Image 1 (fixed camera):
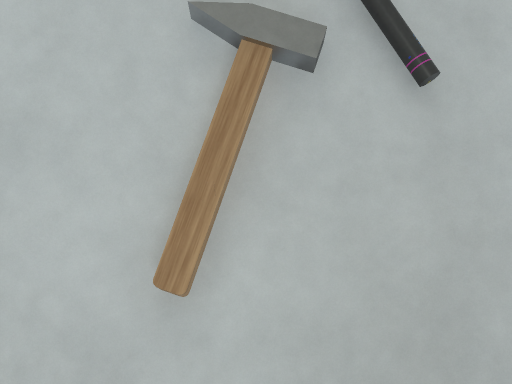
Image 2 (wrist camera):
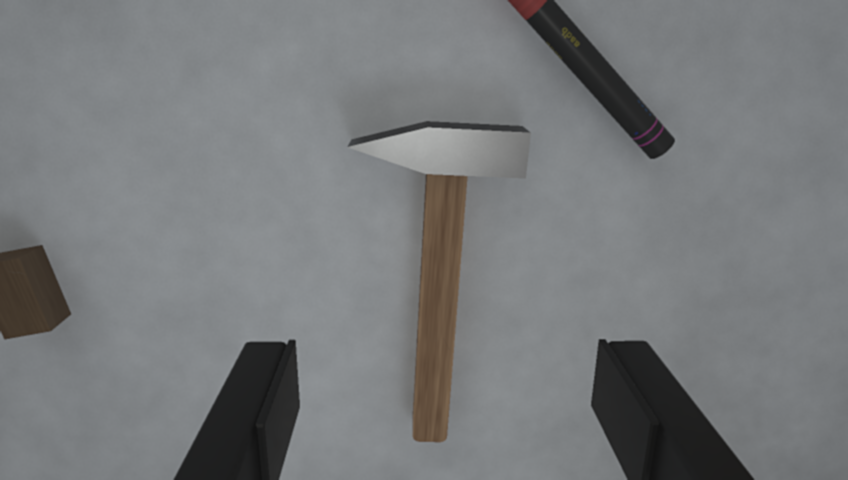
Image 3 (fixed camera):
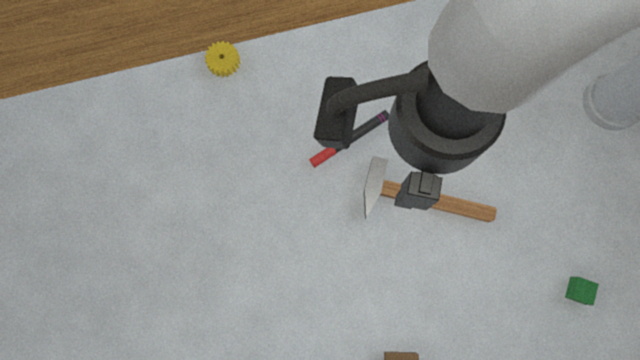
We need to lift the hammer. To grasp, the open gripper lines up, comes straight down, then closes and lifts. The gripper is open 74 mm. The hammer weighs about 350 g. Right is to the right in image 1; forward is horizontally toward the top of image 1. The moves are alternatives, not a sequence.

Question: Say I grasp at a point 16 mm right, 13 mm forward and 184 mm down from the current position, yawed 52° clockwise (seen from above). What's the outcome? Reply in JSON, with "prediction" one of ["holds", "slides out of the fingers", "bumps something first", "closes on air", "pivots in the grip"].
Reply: {"prediction": "holds"}

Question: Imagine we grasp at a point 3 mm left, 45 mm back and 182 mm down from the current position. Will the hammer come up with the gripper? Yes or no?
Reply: Yes
